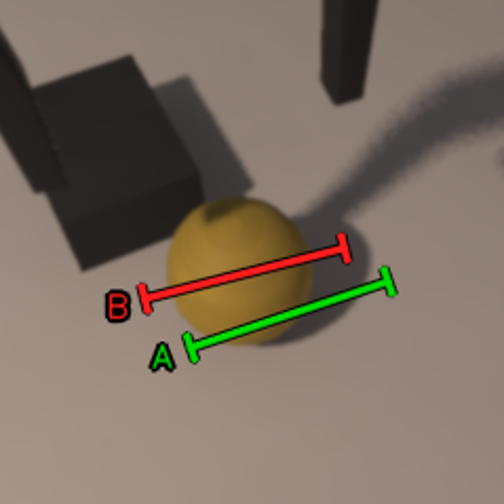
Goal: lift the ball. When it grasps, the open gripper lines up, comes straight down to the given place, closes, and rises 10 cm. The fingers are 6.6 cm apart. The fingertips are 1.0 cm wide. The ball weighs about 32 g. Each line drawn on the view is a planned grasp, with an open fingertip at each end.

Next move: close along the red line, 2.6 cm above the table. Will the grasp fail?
No
